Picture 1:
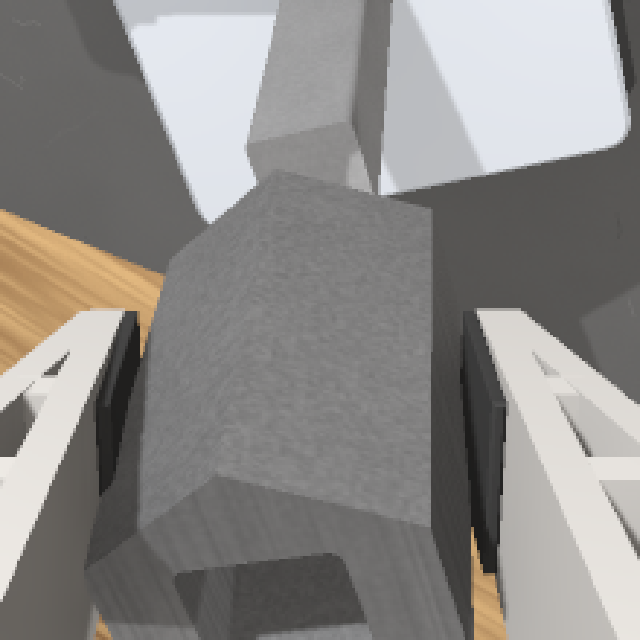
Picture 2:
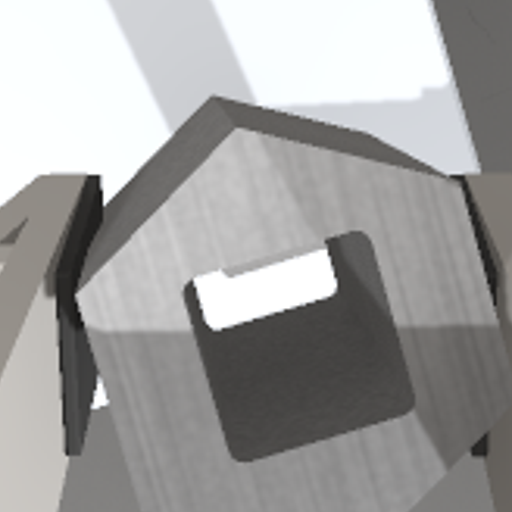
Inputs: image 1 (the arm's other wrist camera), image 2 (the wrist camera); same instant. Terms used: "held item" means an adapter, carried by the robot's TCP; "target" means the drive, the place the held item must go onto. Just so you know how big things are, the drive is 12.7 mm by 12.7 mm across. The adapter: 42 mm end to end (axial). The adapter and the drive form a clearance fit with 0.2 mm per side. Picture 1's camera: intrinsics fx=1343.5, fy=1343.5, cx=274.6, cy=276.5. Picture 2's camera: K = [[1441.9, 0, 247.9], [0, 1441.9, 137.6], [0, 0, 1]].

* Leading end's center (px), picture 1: (318, 295)
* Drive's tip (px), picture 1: (312, 179)
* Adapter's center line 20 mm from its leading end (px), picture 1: (302, 427)
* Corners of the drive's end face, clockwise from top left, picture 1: (243, 144), (350, 120), (379, 213), (276, 235)
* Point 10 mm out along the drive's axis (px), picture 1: (305, 226)
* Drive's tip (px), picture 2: (262, 209)
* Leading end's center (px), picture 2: (255, 248)
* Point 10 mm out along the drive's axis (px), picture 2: (269, 222)
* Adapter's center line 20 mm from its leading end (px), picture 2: (272, 286)
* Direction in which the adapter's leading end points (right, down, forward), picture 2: [-0.07, -0.08, 0.99]
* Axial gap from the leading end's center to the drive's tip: 24 mm
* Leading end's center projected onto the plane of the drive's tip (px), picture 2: (240, 215)
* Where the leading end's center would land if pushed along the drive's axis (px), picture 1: (333, 175)

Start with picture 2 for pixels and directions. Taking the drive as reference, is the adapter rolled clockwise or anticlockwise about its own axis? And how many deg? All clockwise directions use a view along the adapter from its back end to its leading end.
1° clockwise
